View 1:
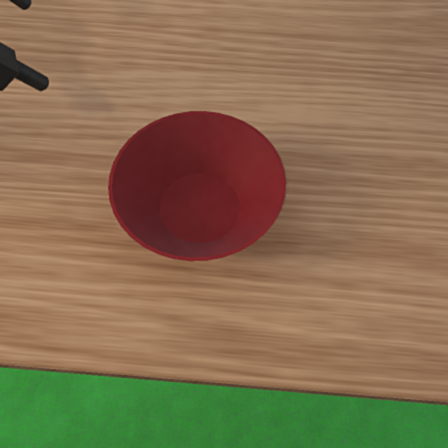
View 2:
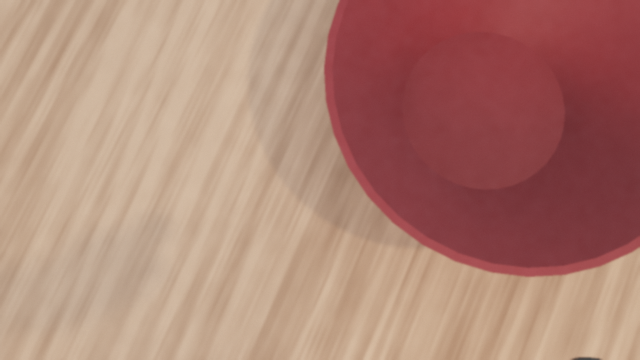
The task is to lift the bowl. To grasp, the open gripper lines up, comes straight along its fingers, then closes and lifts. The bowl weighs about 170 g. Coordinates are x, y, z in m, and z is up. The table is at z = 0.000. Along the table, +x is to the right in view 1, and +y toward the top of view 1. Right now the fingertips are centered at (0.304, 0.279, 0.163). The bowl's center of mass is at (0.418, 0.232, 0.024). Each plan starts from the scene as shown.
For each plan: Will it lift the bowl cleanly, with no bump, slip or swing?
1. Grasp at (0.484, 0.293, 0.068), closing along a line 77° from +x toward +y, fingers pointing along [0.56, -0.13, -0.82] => No.
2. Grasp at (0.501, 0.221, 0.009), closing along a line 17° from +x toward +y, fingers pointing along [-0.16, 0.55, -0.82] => No.
